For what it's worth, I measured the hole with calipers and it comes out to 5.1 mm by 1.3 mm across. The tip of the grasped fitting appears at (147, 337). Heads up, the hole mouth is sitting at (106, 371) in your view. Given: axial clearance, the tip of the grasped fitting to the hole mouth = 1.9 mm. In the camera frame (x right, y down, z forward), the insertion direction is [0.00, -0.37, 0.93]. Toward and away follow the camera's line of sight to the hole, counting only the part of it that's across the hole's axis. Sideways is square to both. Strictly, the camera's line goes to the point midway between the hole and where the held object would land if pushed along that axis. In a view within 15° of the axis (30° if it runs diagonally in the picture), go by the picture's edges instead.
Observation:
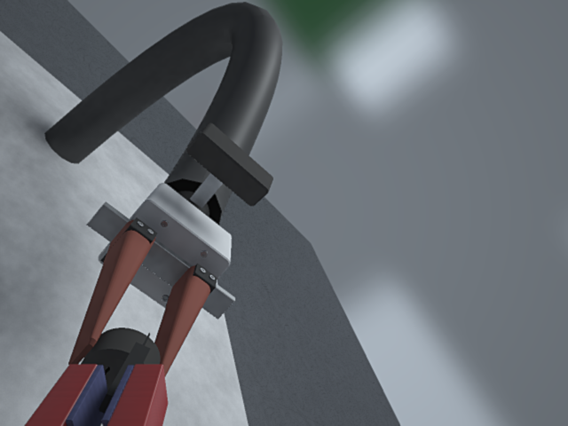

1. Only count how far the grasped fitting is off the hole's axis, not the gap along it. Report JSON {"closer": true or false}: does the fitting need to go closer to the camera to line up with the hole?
{"closer": false}
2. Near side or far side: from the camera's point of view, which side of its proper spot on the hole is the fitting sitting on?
Near side
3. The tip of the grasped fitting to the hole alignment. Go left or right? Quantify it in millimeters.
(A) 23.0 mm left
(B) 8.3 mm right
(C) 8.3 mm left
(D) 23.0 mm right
C
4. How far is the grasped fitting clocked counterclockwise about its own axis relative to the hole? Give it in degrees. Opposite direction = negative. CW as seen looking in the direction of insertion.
14
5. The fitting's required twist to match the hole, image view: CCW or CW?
CW
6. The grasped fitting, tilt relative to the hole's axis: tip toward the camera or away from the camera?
Away
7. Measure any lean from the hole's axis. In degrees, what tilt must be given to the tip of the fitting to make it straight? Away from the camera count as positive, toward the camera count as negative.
-4°
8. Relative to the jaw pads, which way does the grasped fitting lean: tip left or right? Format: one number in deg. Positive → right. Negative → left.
0
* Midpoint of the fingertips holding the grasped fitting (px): (119, 384)
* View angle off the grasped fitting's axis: 37 deg
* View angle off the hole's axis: 46 deg
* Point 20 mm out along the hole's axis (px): (84, 411)
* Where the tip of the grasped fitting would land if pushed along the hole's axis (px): (149, 333)
